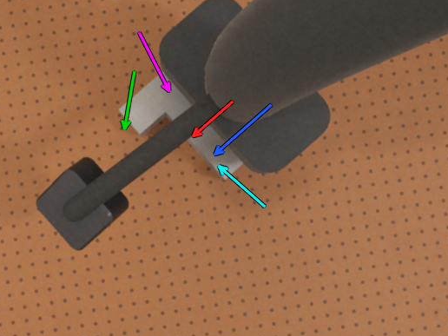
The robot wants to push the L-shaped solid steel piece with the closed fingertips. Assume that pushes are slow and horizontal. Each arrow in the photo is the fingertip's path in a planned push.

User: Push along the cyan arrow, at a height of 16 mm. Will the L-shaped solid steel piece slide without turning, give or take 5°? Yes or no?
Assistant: Yes
